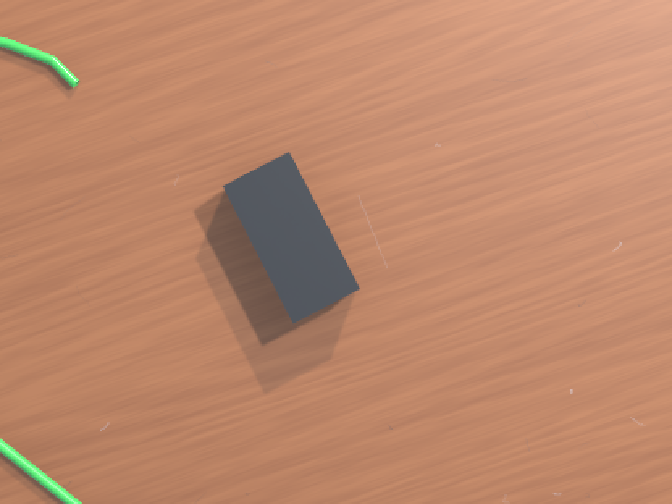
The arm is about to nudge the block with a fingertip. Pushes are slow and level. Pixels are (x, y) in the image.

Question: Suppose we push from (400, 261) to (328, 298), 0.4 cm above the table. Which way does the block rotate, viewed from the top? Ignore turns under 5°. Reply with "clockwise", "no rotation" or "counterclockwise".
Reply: clockwise
